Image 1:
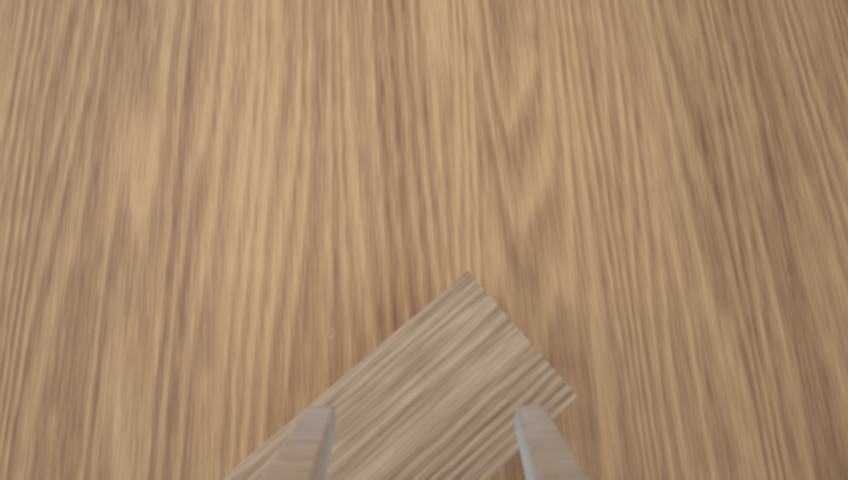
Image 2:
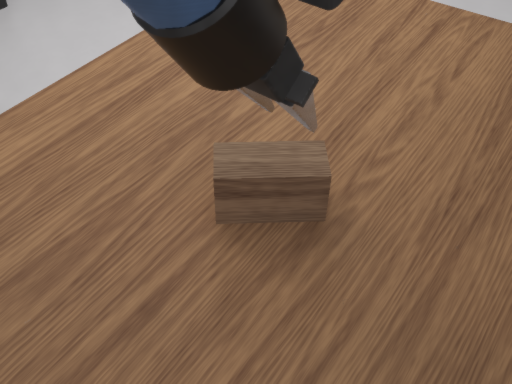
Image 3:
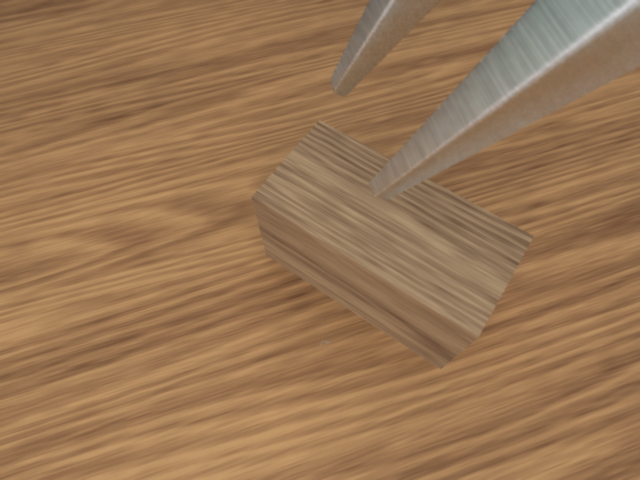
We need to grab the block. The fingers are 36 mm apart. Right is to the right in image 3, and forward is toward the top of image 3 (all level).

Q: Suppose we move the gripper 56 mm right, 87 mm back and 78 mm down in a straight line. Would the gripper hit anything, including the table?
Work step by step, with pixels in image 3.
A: Path of the gripper's tip: [355, 137] to [498, 455]
Height above the table: 93 mm to 15 mm
After 63 mm, a finger hits the block at [413, 252].
Answer: Yes
